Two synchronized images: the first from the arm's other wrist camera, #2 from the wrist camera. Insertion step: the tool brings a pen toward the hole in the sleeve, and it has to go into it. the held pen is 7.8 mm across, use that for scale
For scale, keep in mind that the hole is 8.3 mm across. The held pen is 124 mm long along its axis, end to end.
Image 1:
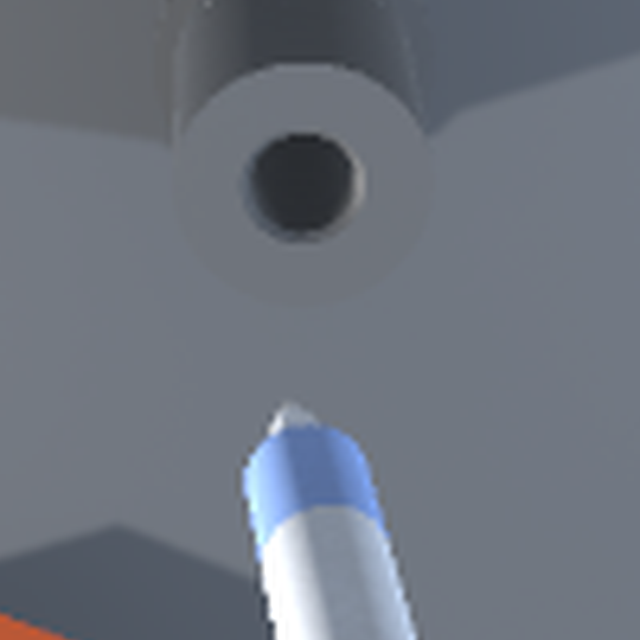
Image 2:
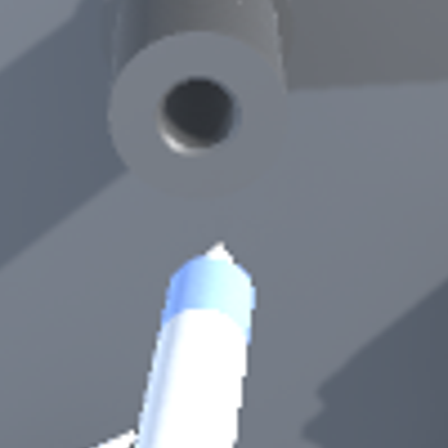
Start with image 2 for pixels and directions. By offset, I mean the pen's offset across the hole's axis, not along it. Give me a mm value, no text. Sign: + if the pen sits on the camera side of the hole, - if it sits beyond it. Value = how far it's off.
1.4

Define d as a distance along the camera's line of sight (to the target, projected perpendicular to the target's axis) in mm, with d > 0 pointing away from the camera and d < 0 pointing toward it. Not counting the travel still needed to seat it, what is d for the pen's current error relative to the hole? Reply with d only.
-1.4

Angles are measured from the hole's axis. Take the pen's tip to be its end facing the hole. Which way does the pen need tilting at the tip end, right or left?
Left

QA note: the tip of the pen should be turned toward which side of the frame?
Left

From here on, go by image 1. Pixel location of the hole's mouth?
x=303, y=186

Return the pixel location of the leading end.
x=289, y=406

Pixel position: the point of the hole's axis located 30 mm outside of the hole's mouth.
x=314, y=324

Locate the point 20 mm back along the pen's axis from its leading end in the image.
x=321, y=538

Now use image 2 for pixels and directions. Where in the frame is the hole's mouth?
x=198, y=116

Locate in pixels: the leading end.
x=219, y=248

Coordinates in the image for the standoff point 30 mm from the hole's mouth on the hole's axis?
x=200, y=213

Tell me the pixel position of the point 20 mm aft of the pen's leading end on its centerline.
x=204, y=333

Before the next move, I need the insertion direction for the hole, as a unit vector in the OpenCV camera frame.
[0.06, -0.58, 0.81]

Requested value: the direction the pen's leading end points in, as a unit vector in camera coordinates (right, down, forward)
[0.14, -0.57, 0.81]

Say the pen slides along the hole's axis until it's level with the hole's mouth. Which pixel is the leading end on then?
x=213, y=104

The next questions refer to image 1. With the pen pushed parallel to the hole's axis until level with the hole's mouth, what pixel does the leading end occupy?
x=276, y=196

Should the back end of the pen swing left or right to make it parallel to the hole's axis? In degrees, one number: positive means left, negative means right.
4
